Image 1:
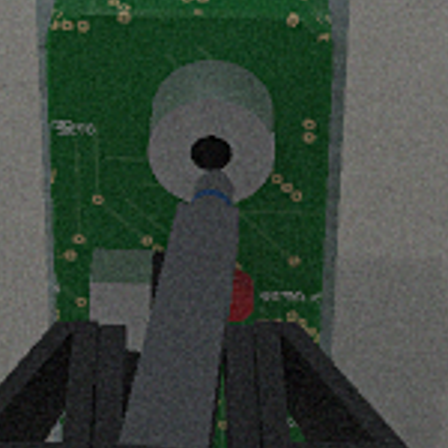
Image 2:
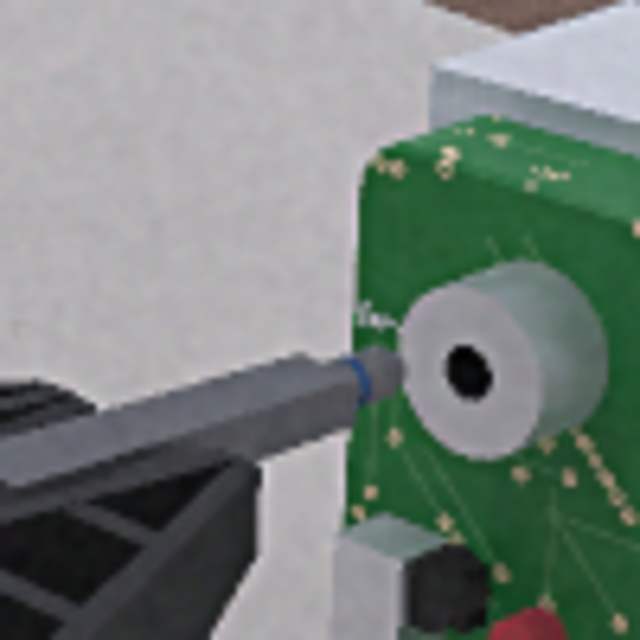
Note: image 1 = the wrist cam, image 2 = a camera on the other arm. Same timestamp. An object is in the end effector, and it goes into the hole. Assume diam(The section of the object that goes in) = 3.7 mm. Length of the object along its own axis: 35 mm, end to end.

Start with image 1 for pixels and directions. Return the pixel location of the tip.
(216, 178)

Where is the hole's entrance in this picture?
(211, 153)

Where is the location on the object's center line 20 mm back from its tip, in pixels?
(189, 325)

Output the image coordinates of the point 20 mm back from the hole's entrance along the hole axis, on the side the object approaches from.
(206, 287)

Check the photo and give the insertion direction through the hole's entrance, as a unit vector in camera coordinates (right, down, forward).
[0.04, -0.40, 0.92]

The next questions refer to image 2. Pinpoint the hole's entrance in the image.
(468, 373)

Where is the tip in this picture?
(396, 367)

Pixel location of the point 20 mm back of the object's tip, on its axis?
(170, 440)

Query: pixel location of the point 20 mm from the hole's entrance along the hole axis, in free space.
(270, 452)

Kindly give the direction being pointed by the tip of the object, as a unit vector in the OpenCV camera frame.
[0.86, -0.25, 0.45]

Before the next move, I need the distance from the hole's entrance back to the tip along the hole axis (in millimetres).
8 mm

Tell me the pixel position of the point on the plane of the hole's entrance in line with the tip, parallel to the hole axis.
(477, 335)

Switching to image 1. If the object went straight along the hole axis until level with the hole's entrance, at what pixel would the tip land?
(217, 127)

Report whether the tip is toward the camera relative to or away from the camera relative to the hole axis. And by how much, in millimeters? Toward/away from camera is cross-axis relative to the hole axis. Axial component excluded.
toward, 3 mm

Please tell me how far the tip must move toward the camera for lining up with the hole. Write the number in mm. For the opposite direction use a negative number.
-3

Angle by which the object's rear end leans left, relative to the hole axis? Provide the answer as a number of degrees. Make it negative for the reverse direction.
+5

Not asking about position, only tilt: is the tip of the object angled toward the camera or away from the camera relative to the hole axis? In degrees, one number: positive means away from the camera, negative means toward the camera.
0

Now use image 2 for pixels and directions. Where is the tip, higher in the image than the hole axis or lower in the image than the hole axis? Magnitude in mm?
higher, 2 mm

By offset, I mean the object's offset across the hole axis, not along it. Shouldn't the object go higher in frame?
No
